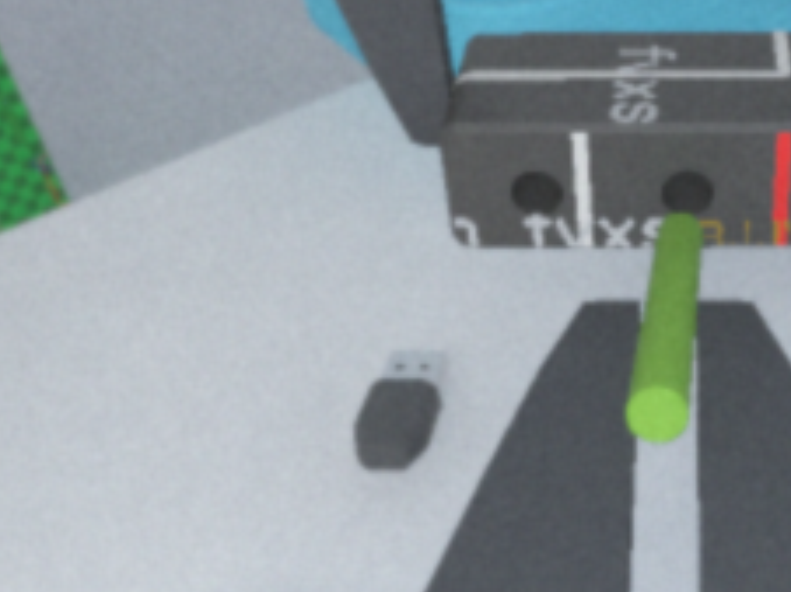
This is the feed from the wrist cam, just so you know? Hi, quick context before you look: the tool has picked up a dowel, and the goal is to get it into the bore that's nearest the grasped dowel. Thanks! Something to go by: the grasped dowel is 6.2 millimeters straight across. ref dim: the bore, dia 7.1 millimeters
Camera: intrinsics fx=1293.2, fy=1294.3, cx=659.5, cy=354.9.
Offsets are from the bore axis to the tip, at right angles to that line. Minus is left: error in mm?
-0.9 mm
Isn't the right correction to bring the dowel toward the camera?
Yes
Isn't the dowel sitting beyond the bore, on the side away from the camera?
Yes
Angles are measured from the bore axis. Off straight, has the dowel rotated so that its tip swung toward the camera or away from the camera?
Away from the camera
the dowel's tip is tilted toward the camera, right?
no
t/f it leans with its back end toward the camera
true
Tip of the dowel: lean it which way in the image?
Left
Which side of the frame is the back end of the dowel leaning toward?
Left
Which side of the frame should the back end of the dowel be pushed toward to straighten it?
Right
